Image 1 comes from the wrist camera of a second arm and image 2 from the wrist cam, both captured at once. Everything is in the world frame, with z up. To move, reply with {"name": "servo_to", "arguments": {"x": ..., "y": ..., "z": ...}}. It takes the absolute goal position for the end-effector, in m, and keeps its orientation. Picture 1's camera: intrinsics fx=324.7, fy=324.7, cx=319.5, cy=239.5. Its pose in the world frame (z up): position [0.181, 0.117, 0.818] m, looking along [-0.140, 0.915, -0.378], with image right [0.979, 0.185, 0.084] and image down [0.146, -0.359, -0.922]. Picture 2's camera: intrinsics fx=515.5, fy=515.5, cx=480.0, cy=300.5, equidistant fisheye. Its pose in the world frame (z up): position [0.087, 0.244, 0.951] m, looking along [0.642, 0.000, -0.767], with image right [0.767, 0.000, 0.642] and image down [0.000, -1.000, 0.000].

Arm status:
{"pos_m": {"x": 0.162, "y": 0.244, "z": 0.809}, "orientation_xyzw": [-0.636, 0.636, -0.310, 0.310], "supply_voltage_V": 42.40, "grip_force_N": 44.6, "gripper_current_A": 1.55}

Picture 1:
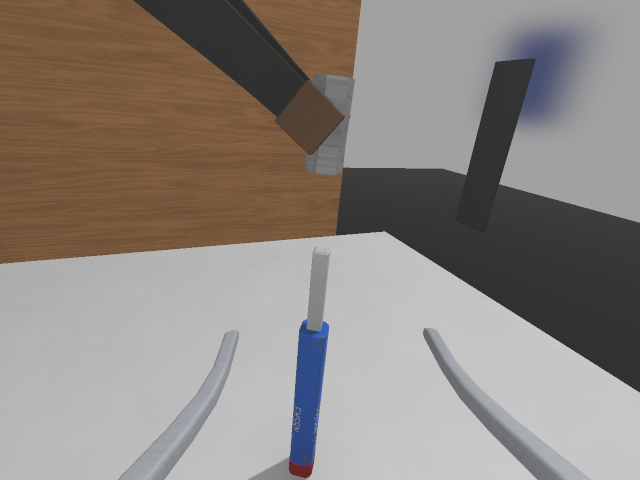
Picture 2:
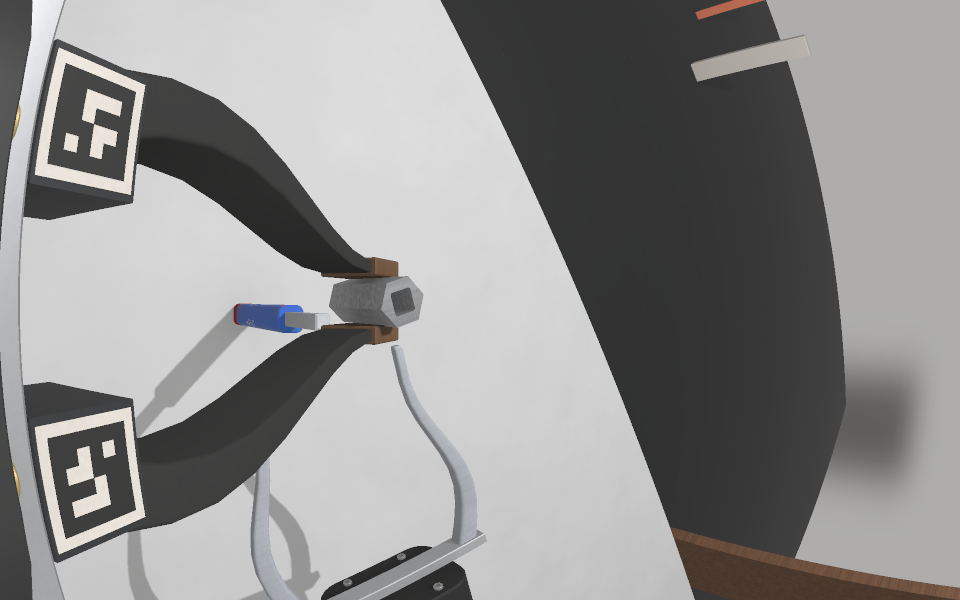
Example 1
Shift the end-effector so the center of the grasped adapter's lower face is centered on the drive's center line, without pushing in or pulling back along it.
{"name": "servo_to", "arguments": {"x": 0.166, "y": 0.235, "z": 0.809}}
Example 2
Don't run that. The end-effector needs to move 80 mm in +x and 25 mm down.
{"name": "servo_to", "arguments": {"x": 0.242, "y": 0.244, "z": 0.784}}
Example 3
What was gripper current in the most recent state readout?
1.55 A
